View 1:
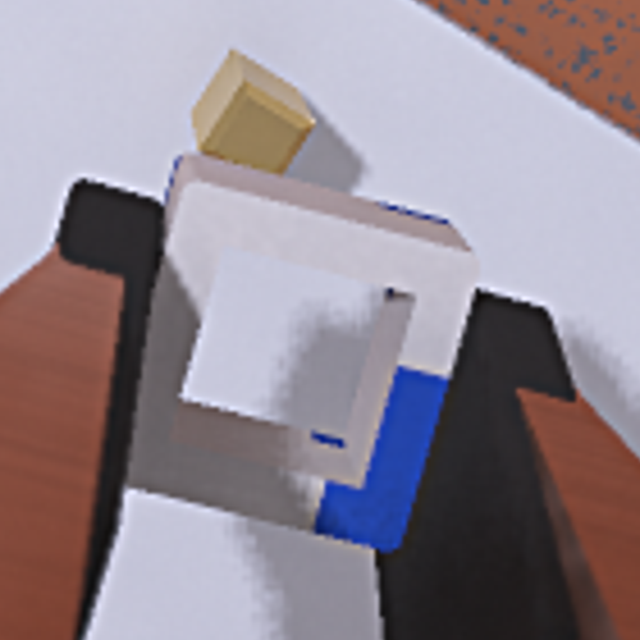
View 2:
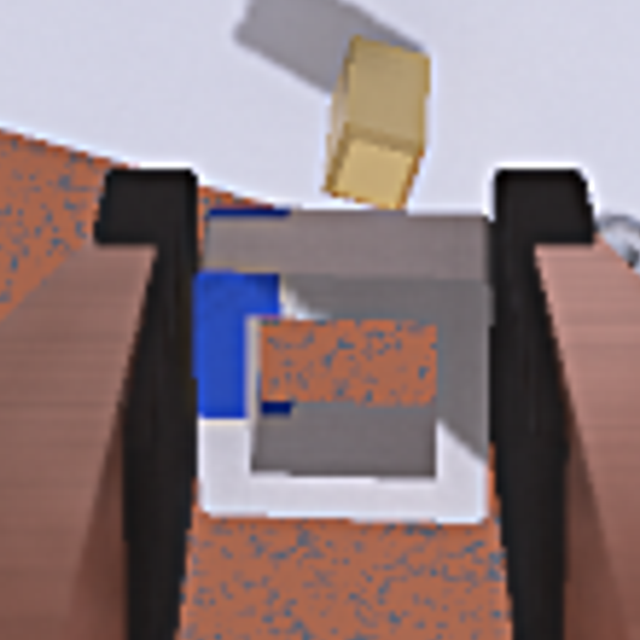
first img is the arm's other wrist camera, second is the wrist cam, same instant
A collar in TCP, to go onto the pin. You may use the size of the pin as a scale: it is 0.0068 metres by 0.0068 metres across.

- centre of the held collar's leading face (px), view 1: (279, 325)
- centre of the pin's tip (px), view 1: (257, 140)
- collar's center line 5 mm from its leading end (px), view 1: (287, 350)
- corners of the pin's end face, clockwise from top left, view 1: (248, 96), (301, 129), (267, 183), (213, 150)
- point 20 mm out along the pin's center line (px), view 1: (279, 202)
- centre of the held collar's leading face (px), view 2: (349, 327)
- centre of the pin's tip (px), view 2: (373, 174)
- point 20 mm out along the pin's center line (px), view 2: (364, 316)
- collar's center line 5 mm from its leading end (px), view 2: (344, 370)
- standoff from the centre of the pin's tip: 29.9 mm
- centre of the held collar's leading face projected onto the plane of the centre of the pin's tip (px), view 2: (365, 112)
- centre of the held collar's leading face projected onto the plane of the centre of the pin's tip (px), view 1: (246, 209)

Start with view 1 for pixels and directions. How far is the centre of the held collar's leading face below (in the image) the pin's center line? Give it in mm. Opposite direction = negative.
5.5

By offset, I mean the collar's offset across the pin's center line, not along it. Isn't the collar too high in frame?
No

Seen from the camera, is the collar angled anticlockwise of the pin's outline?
Yes

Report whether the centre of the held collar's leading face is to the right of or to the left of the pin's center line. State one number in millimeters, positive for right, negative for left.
-0.9

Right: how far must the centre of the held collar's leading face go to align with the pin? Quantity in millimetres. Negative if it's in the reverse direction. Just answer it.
0.9

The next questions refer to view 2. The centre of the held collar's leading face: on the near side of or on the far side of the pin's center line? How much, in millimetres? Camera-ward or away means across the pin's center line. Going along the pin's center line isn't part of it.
5.5 mm to the near side
